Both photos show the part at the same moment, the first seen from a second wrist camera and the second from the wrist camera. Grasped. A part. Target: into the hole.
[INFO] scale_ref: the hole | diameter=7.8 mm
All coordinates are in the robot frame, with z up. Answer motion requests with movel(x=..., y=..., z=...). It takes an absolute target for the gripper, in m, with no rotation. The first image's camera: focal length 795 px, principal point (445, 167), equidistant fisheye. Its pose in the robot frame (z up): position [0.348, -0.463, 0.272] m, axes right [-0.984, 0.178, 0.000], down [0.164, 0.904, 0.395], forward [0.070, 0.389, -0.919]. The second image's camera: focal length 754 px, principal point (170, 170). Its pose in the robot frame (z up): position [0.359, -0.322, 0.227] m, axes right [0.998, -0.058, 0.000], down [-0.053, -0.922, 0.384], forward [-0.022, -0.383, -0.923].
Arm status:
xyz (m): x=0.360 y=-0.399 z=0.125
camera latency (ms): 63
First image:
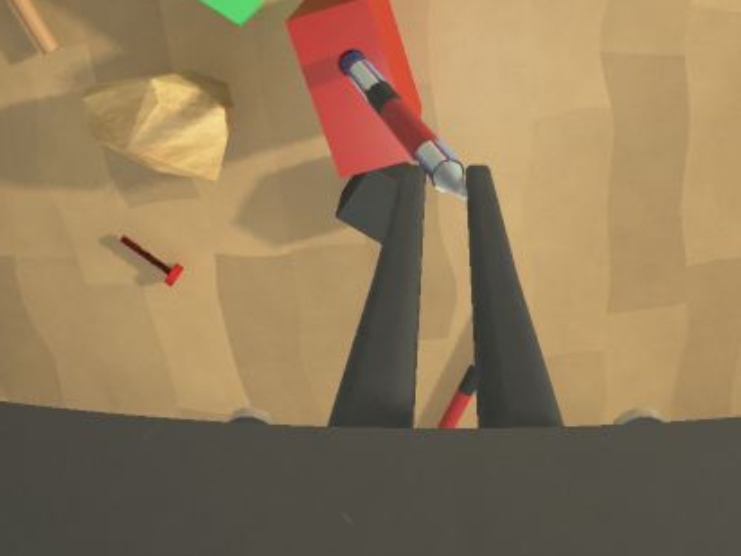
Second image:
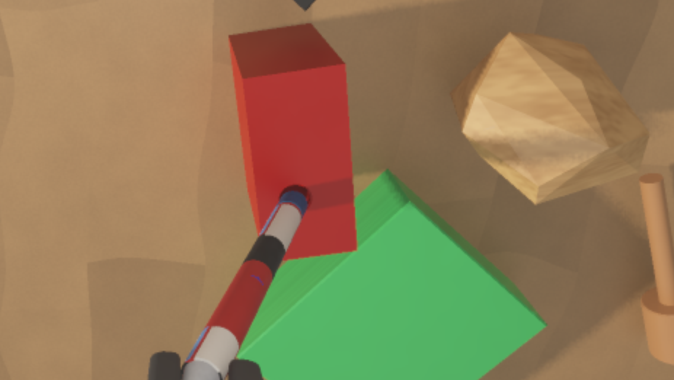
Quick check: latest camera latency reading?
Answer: 63 ms
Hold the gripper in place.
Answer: movel(x=0.360, y=-0.399, z=0.125)
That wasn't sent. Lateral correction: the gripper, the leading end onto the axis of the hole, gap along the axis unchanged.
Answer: movel(x=0.360, y=-0.399, z=0.125)
